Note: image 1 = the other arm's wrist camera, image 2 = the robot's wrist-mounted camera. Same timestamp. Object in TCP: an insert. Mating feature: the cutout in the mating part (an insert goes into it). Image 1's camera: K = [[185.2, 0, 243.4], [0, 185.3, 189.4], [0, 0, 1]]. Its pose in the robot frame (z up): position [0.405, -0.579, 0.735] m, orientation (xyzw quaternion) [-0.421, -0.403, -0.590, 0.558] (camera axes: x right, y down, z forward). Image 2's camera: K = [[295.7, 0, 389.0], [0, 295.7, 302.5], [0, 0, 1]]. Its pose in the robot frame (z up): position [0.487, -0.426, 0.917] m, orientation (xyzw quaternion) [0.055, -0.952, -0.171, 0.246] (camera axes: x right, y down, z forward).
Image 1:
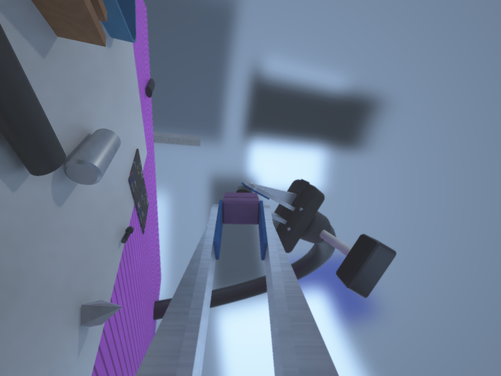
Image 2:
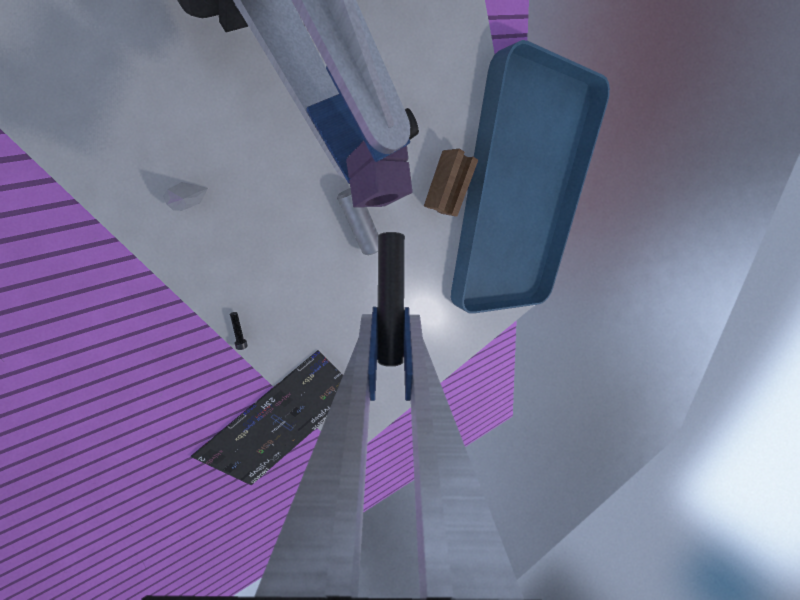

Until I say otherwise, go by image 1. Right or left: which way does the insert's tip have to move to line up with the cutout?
left
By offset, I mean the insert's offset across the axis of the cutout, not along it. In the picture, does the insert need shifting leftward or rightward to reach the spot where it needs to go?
It needs shifting leftward.
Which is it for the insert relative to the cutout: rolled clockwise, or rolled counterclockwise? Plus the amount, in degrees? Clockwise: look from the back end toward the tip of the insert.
30 degrees counterclockwise
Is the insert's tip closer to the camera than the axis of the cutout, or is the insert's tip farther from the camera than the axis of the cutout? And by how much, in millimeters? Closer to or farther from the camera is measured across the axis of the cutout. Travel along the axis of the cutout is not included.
0.2 mm farther
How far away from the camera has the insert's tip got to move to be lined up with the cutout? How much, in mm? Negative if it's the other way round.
-0.2
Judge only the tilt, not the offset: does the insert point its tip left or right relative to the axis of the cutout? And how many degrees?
0 degrees
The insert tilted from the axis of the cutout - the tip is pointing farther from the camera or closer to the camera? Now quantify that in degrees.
10 degrees closer
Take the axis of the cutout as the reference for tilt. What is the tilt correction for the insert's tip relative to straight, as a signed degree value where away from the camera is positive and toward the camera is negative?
+10°
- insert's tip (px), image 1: [246, 197]
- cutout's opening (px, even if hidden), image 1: [241, 203]
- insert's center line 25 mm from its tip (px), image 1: [245, 194]
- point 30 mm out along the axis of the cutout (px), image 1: [241, 193]
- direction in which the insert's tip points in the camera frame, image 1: [0.00, 0.08, -1.00]
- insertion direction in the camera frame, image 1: [0.01, 0.25, -0.97]
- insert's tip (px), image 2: [391, 236]
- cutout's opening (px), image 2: [381, 200]
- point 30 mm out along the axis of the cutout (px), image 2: [389, 263]
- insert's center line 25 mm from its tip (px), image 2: [391, 290]
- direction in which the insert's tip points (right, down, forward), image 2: [0.01, -1.00, -0.04]
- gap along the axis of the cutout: 17.5 mm
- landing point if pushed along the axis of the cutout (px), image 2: [386, 197]
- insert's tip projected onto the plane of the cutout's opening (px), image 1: [246, 203]
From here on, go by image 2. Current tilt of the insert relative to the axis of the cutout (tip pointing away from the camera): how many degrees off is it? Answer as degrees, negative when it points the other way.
5
